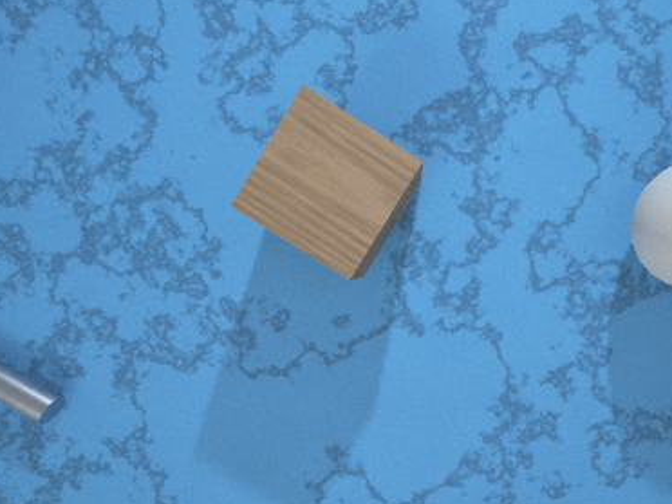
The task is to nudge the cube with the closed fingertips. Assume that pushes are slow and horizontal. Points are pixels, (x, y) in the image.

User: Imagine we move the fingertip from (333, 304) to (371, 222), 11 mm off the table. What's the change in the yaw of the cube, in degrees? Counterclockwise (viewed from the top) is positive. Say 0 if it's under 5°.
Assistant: 30
